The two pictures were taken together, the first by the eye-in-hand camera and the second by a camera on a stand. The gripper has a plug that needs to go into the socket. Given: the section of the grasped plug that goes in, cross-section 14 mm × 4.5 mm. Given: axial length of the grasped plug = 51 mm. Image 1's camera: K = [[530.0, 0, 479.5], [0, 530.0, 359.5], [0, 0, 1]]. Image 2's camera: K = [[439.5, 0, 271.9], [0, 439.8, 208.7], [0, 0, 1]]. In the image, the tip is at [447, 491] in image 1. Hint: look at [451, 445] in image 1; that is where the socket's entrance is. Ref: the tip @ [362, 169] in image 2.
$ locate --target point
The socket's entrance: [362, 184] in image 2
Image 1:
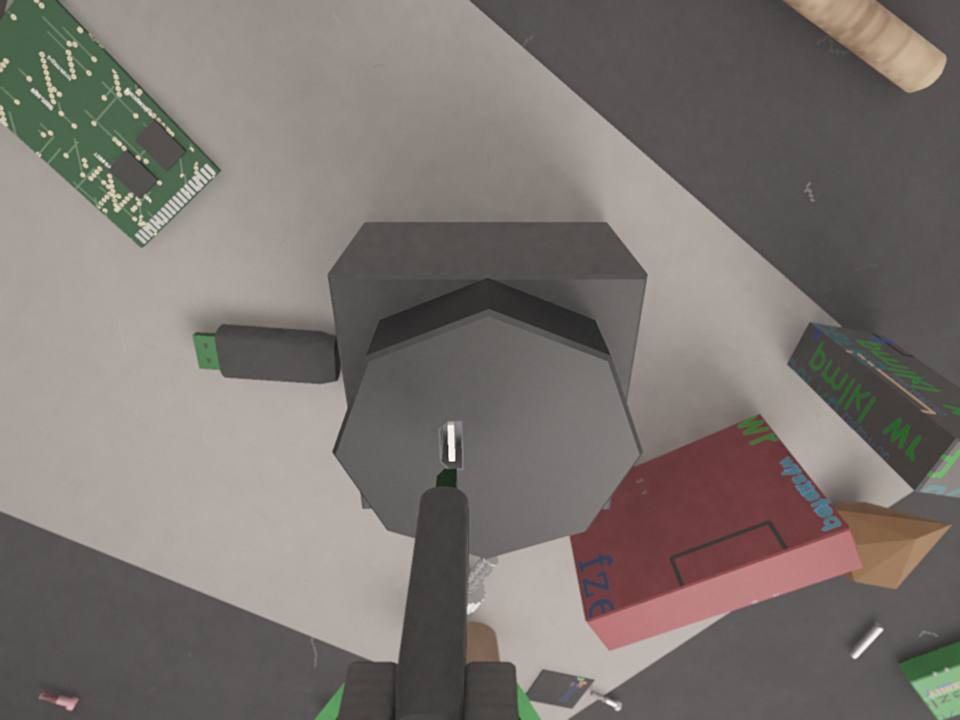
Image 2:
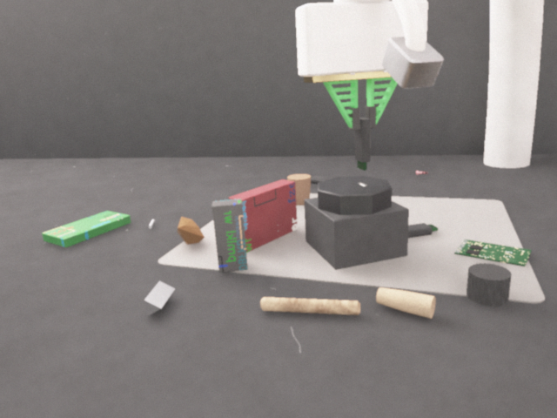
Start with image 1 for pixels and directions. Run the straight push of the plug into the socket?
Yes. It's lined up and straight, so push it straight in.
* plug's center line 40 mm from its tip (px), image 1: [433, 670]
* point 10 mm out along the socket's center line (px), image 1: [449, 472]
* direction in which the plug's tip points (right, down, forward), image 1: [0.00, -0.49, 0.87]
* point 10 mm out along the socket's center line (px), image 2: [362, 174]
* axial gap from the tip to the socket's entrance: 0.0159 m
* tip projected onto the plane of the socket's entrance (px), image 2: [362, 184]
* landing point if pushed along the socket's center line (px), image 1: [451, 446]
